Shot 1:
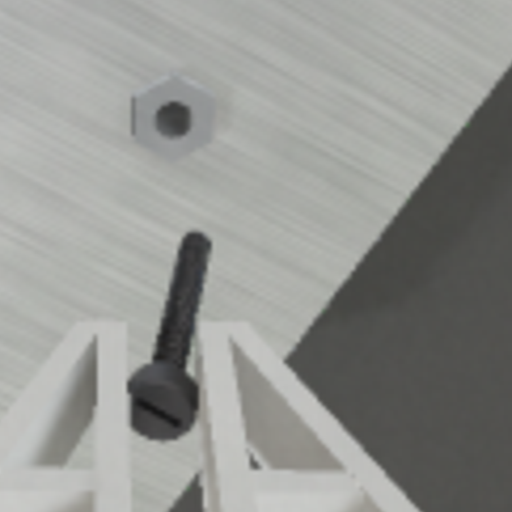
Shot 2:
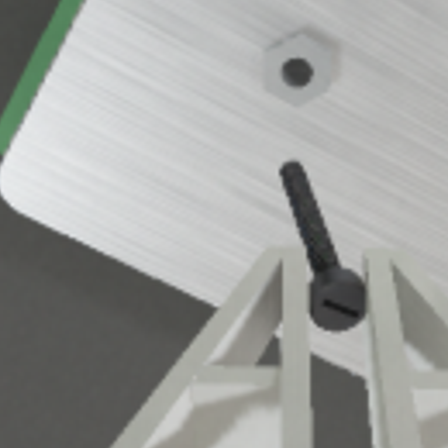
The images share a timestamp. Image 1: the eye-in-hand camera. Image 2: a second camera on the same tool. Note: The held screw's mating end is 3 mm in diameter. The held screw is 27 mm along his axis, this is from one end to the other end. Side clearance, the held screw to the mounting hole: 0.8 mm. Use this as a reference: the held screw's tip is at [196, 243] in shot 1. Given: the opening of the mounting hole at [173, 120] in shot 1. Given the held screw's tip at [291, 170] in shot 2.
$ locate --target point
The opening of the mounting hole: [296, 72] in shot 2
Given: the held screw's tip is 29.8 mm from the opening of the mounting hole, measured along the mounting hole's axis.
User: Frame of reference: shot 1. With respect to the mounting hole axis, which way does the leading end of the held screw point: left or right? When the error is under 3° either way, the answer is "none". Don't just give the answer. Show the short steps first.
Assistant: Leading end at [196, 243]
20 mm back along its center line: [170, 359]
If it were straight, that would be at [211, 362]
The difference has a component of 40.7 px left
At about 12.52 px/mm, that's 40.7 / 12.52 = 3.3 mm
Its back end leans asin(3.3 / 20) = 9° that way, so its leading end points right
=> Right
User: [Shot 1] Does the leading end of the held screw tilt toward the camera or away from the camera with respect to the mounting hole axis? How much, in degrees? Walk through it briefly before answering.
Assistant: Leading end at [196, 243]
20 mm back along its center line: [170, 359]
If it were straight, that would be at [211, 362]
The difference has a component of 5.4 px toward the camera
At about 10.42 px/mm, that's 5.4 / 10.42 = 0.5 mm
Its back end leans asin(0.5 / 20) = 1° that way, so its leading end points away from the camera
=> Away, 1°
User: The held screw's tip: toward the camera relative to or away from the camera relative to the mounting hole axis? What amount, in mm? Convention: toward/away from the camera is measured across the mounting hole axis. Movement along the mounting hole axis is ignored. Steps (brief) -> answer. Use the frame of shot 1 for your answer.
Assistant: Shot 1: leading end at [196, 243], mounting hole at [173, 120]
Shot 2: leading end at [291, 170], mounting hole at [296, 72]
Let g be the gap along the axis, d the offset away from shot 1's camera, and s the offset to the right in shot 1
s ≈ 0.7 mm
In shot 1 it looks 11.7 mm out along the axis: 0.39 g + 0.92 d - 0.01 s = 11.7
In shot 2 it looks 11.2 mm out along the axis: 0.38 g - 0.92 d + 0.1 s = 11.2
Solving: g = 29.7 mm, d = 0.2 mm
=> Away, 0.2 mm
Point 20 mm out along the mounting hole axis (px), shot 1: [182, 197]
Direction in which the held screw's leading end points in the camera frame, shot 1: [0.18, -0.46, 0.87]
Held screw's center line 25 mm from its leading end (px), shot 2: [335, 294]
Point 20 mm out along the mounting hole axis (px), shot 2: [297, 134]
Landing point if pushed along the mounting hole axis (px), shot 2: [291, 72]
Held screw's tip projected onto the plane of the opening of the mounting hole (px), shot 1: [180, 120]
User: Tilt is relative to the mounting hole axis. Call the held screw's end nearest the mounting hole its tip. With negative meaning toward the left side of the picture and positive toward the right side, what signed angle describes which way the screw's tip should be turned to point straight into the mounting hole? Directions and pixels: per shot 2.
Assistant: +9°
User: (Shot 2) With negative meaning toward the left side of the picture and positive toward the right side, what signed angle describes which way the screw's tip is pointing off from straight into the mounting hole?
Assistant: -9°
